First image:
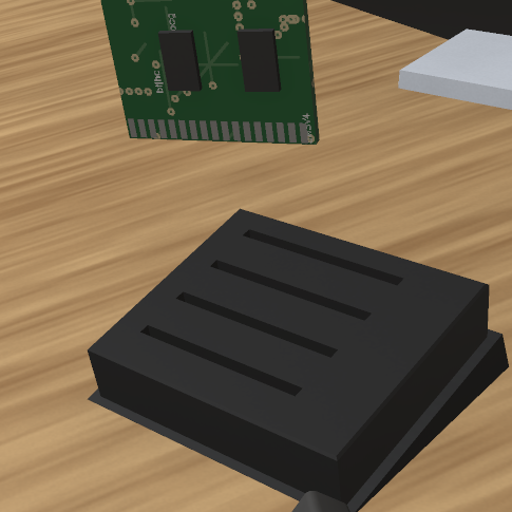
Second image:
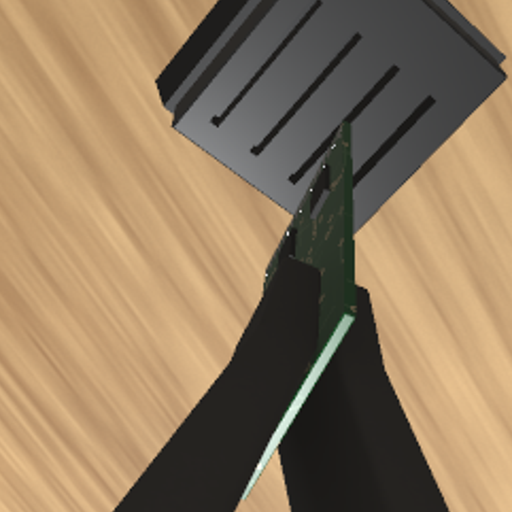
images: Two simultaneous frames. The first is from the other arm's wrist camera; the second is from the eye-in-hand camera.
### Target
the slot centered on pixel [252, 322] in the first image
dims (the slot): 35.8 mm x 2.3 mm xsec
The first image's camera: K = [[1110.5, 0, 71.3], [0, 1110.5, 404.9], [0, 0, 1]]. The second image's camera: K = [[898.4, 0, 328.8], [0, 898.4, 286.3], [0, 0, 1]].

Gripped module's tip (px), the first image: [220, 139]
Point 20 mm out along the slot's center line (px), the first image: [240, 238]
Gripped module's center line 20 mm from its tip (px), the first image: [203, 29]
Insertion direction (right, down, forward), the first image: [0.22, 0.70, 0.68]
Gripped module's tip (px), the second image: [306, 199]
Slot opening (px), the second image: [342, 126]
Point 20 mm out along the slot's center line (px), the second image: [350, 163]
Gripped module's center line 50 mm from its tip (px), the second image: [295, 354]
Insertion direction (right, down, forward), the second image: [-0.07, -0.53, 0.84]
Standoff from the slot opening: 34 mm
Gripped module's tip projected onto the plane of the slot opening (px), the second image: [298, 130]
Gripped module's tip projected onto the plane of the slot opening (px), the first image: [244, 291]
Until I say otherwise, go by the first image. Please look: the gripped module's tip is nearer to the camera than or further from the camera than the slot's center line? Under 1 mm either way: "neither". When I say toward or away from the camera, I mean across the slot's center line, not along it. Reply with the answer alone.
Further
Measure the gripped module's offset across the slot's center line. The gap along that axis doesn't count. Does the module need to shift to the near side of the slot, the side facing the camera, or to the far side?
near
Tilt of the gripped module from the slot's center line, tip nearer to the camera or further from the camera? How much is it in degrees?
Nearer, 5°
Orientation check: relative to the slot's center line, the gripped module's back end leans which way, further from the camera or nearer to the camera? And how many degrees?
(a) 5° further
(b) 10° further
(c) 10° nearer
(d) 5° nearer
a
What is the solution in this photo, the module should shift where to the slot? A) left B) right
B
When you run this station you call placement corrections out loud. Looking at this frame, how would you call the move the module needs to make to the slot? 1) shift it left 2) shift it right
2
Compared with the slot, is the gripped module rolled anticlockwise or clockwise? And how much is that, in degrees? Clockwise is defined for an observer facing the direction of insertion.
Anticlockwise, 15°
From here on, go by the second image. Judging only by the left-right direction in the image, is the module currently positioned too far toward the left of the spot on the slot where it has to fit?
Yes
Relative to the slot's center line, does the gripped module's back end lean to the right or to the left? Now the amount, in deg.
Left, 5°
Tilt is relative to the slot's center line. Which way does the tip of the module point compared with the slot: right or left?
Right
